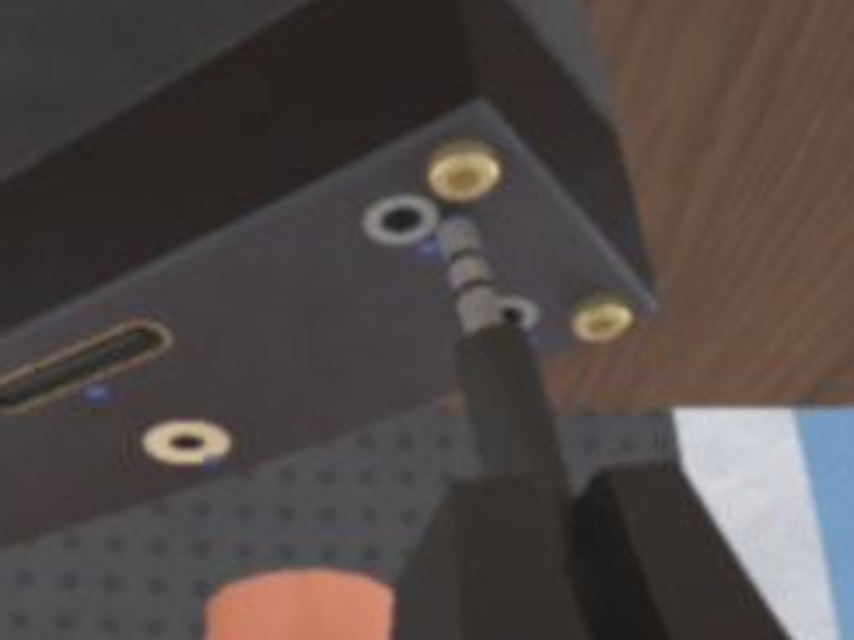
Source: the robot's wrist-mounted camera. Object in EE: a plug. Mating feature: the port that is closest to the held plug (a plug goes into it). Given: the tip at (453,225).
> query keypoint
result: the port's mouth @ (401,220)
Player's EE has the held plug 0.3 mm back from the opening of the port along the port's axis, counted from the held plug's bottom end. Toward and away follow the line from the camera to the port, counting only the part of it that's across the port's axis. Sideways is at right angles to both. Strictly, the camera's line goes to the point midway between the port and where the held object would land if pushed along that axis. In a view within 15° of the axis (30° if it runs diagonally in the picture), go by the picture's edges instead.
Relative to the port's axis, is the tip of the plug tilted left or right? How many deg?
Left, 7 degrees
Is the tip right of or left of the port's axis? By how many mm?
Right, 5 mm
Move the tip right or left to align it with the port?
Left
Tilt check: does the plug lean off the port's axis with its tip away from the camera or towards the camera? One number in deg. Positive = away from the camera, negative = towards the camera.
2
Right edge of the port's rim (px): (423,216)
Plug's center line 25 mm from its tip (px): (521,455)
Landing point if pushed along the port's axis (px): (452,222)
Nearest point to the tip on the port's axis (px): (401,222)
